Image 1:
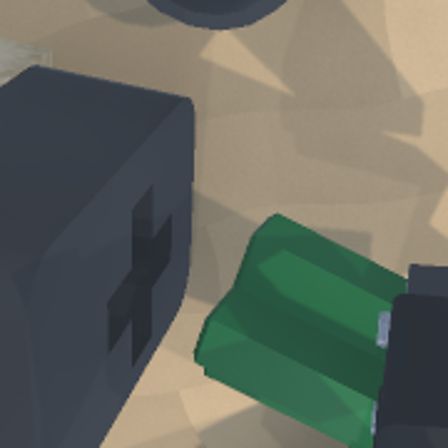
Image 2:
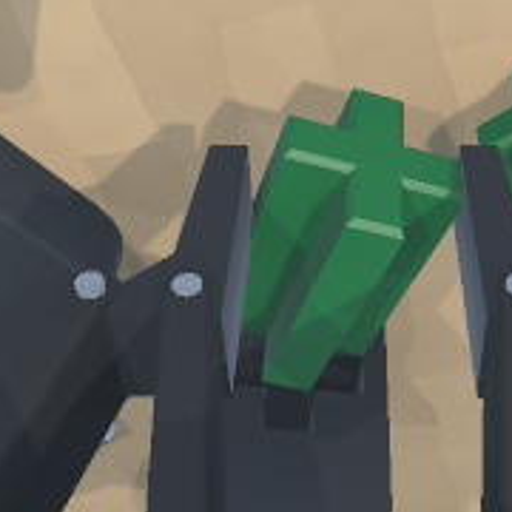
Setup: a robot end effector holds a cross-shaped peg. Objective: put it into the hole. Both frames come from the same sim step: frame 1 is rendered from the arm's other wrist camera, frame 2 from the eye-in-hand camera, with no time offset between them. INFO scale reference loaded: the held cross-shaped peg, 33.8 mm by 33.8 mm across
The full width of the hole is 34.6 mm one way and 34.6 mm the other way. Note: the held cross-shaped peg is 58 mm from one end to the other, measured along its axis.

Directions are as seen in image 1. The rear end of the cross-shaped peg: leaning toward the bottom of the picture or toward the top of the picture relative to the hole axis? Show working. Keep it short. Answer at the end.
Tip at [234, 293]
30 mm back along its center line: [376, 364]
If it were straight, that would be at [390, 324]
The difference has a component of 42.0 px toward the bottom of the picture
At about 5.24 px/mm, that's 42.0 / 5.24 = 8.0 mm
Its rear end leans asin(8.0 / 30) = 15° that way, so its tip points toward the top of the picture
Answer: down
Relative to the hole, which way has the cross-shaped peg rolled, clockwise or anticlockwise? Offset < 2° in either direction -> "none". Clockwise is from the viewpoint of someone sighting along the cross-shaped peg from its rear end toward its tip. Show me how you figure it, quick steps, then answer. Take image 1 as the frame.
Across its tip, its midline runs from [211, 354] to [259, 226]
Matched to the hole, that would run from [211, 353] to [259, 226]
So it's rolled about 1° clockwise
Answer: none
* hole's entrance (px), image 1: [142, 278]
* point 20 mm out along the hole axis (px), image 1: [248, 299]
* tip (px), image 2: [289, 323]
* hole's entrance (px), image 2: [290, 370]
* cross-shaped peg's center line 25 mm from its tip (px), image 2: [323, 259]
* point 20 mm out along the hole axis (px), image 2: [295, 314]
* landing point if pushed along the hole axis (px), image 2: [286, 371]
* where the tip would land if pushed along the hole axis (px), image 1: [141, 274]
